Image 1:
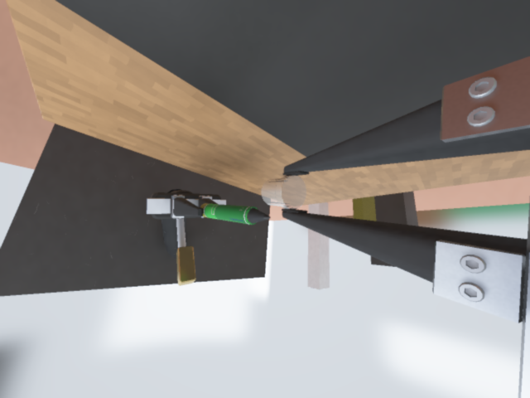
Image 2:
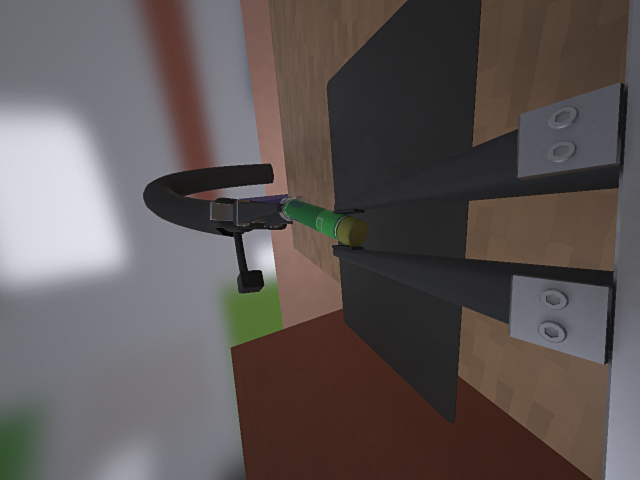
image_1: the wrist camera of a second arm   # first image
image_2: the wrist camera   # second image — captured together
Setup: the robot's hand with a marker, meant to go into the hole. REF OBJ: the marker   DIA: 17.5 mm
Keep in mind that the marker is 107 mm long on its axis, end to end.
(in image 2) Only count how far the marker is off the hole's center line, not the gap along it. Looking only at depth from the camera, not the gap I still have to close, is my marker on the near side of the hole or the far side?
It's on the near side.
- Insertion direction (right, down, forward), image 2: [-0.59, -0.04, 0.81]
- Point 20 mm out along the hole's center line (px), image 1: (259, 192)
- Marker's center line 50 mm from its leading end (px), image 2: (309, 215)
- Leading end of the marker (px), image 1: (269, 217)
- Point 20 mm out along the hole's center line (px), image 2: (312, 205)
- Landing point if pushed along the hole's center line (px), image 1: (270, 217)
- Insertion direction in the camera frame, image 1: [0.56, 0.03, -0.83]
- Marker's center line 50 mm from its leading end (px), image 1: (234, 213)
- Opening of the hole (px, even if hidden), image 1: (271, 192)
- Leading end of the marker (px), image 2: (282, 204)

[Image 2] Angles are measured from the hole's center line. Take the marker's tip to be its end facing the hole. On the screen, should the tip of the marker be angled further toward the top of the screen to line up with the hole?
No
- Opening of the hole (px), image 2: (302, 206)
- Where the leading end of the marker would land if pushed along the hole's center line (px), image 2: (282, 205)

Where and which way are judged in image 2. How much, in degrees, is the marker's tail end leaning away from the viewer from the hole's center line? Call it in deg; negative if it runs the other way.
-5

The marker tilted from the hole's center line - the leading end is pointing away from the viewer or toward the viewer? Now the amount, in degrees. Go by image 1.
Away, 15°
